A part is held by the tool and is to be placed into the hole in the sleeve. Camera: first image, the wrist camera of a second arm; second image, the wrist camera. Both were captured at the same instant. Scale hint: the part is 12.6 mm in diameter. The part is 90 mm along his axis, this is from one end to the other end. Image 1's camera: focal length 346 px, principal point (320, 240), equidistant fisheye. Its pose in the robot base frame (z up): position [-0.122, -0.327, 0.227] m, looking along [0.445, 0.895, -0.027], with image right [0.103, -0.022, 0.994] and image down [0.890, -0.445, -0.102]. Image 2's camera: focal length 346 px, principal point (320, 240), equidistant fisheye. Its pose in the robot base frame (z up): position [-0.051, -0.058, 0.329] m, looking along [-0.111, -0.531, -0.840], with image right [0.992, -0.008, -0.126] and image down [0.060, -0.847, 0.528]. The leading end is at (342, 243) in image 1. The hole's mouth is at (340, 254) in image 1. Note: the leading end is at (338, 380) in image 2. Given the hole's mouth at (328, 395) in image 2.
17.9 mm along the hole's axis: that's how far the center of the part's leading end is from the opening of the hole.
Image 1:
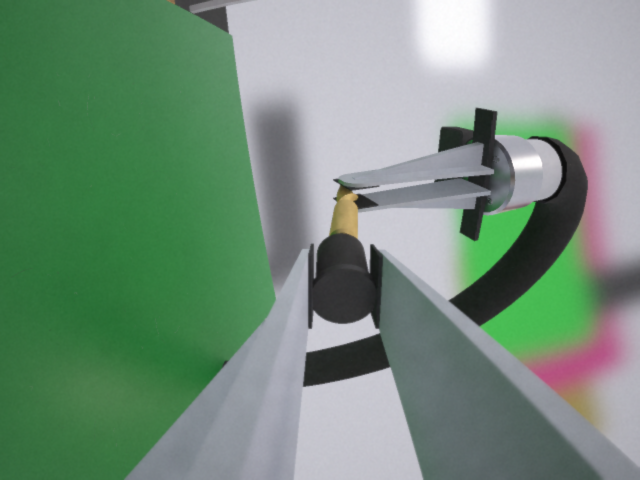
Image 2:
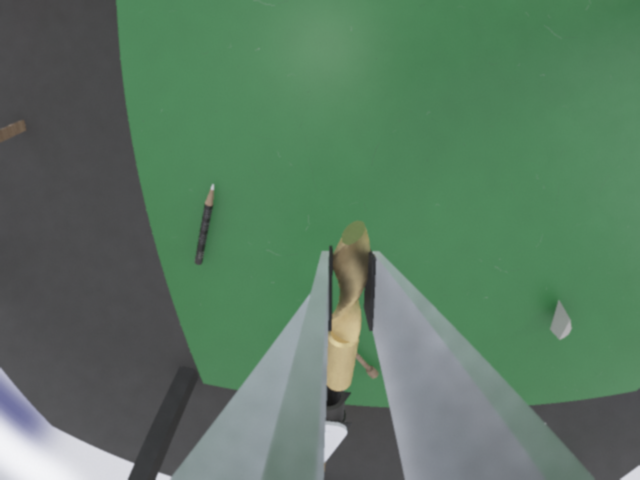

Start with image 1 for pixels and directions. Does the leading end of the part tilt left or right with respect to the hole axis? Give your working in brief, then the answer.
Leading end at (342, 243)
50 mm back along its center line: (346, 204)
If it were straight, that would be at (338, 201)
The difference has a component of 7.7 px right
At about 1.82 px/mm, that's 7.7 / 1.82 = 4.2 mm
Its rear end leans asin(4.2 / 50) = 5° that way, so its leading end points left
Answer: Left
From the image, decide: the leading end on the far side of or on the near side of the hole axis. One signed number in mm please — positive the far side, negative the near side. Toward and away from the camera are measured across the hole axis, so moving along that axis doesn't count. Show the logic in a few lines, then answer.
Image 1: leading end at (342, 243), hole at (340, 254)
Image 2: leading end at (338, 380), hole at (328, 395)
Let g be the gap along the axis, d the offset away from image 1's camera, and s the offset to the right in image 1
s ≈ 1.1 mm
In image 1 it looks 4.7 mm out along the axis: 0.49 g - 0.87 d + 0.01 s = 4.7
In image 2 it looks 4.5 mm across the axis (right is positive): 0.99 d - 0.1 s = 4.5
Solving: g = 17.8 mm, d = 4.7 mm
Answer: +4.7
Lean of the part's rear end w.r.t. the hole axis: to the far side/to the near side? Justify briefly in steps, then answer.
Leading end at (342, 243)
50 mm back along its center line: (346, 204)
If it were straight, that would be at (338, 201)
The difference has a component of 3.0 px to the far side
At about 1.71 px/mm, that's 3.0 / 1.71 = 1.8 mm
Its rear end leans asin(1.8 / 50) = 2° that way, so its leading end points to the near side
Answer: Far side
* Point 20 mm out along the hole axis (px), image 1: (338, 231)
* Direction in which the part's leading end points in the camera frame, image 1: [-0.10, 0.42, -0.90]
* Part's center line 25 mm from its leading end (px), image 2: (341, 353)
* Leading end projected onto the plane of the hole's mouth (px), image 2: (337, 398)
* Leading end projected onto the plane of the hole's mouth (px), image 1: (344, 265)
